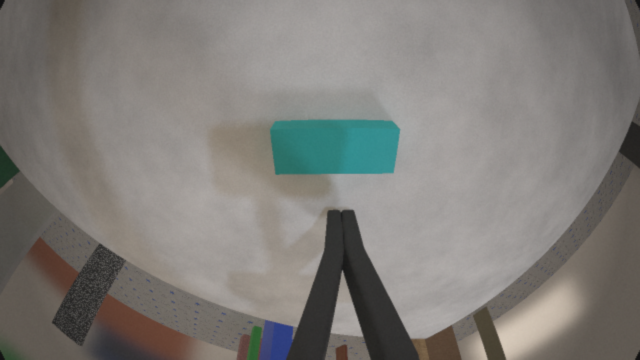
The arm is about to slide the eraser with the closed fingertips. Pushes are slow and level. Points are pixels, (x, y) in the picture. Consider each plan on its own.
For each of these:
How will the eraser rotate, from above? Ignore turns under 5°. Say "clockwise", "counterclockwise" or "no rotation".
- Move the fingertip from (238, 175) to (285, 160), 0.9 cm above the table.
no rotation
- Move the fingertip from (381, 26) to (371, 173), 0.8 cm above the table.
clockwise
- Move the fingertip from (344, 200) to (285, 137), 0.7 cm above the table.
clockwise
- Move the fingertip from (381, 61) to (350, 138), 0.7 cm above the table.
clockwise
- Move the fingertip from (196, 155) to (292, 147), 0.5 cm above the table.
no rotation
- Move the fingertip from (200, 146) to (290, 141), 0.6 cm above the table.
no rotation
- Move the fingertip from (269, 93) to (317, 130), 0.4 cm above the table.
counterclockwise
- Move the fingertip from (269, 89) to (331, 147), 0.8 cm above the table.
counterclockwise
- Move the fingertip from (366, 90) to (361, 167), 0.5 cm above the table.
clockwise
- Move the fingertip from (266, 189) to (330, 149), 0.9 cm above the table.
clockwise
